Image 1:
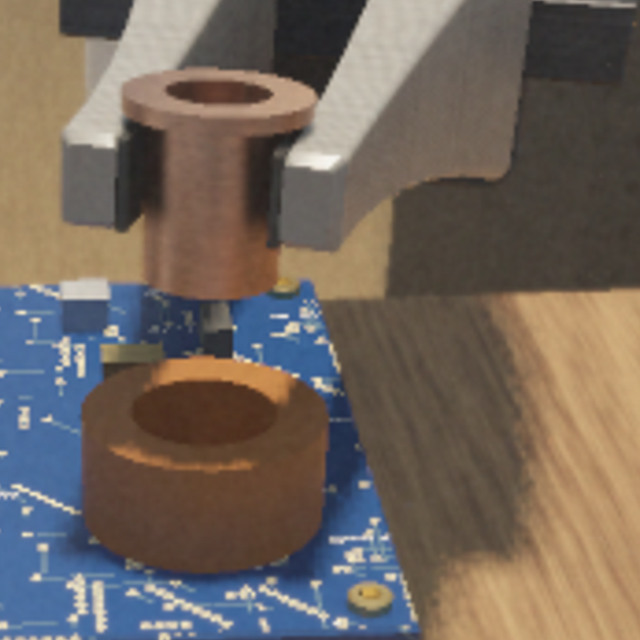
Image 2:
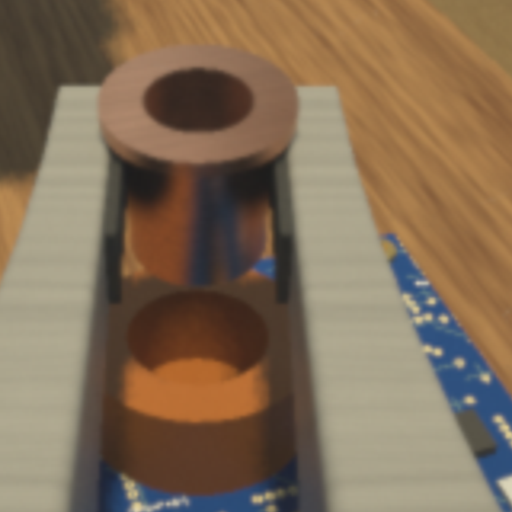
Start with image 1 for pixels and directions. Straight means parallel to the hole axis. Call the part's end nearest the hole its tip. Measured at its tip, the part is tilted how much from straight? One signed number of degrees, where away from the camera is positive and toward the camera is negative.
-5°
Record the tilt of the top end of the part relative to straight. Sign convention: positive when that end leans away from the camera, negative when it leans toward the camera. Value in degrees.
5°
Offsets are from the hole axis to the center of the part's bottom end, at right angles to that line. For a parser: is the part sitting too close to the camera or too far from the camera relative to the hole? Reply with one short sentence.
It is too far from the camera.
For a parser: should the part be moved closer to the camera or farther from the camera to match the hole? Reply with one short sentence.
It should be moved closer to the camera.
